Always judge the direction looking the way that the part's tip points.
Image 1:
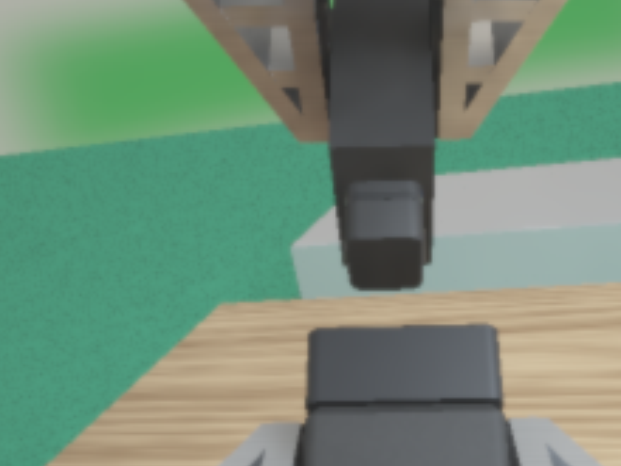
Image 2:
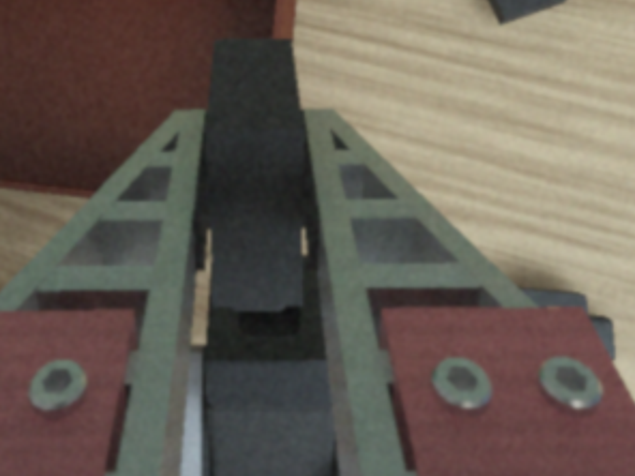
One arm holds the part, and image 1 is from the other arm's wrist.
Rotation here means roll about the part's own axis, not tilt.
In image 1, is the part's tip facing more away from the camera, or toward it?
toward
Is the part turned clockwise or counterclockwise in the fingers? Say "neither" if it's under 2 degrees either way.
neither
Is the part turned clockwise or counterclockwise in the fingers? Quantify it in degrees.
0.0 degrees
